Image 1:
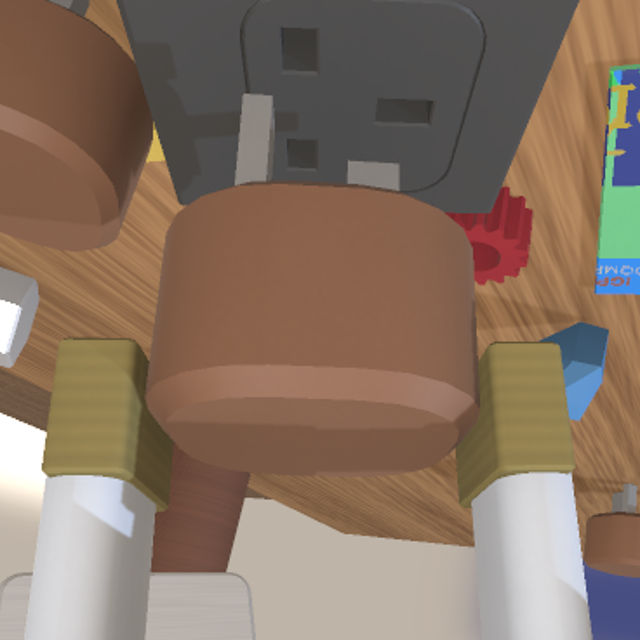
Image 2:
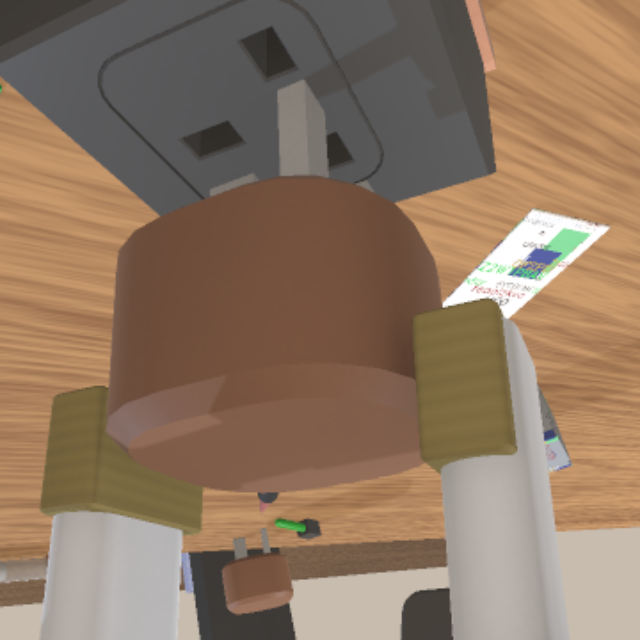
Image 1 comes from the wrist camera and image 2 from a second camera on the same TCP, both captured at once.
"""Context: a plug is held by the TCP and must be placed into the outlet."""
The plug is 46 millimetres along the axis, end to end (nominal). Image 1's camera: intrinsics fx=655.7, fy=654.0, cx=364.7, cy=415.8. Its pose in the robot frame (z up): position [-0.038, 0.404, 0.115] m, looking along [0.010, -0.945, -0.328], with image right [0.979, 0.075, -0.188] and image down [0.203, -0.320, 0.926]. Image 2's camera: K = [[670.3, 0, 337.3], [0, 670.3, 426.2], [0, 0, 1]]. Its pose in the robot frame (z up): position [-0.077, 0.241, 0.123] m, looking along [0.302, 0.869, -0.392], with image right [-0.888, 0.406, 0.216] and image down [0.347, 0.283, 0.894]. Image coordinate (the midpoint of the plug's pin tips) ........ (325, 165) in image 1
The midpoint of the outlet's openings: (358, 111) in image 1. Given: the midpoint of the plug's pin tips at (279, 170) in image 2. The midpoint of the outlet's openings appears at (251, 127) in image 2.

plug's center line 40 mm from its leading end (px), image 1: (316, 400)
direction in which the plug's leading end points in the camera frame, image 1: [0.01, -0.95, 0.32]
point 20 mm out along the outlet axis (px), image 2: (249, 231)
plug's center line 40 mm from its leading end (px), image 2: (287, 410)
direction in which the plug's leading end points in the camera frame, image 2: [-0.06, -0.94, 0.33]
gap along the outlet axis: 10.8 mm
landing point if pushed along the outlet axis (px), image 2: (279, 115)
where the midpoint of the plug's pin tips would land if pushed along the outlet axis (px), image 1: (325, 111)
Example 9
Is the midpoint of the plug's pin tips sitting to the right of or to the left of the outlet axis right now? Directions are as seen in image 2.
right
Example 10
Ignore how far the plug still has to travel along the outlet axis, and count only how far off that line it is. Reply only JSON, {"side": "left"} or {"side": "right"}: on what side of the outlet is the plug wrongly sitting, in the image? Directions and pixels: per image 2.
{"side": "right"}
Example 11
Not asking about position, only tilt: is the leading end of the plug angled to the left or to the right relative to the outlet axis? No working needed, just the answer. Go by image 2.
left
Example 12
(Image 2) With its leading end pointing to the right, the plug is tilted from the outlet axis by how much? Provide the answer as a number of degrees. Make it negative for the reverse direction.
-2
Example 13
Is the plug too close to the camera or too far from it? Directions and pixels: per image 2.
Too close
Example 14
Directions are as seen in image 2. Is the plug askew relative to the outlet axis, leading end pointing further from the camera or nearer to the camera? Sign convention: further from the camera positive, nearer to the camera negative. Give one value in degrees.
+1
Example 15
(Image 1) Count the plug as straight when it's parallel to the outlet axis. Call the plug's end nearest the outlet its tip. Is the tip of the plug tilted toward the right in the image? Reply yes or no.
yes
